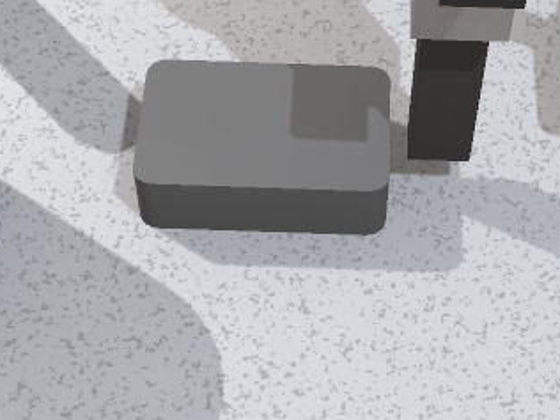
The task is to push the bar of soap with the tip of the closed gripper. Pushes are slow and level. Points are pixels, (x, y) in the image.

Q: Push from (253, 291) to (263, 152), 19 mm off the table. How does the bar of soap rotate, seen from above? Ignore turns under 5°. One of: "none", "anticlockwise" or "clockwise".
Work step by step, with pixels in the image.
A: In the image, it goes mostly up.
The center of mass is at (265, 146). Projected to the push's height, it's at (265, 134).
The push's line passes through the center of mass.
Pushing up, through the center of mass, slides it with almost no turn.
Answer: none
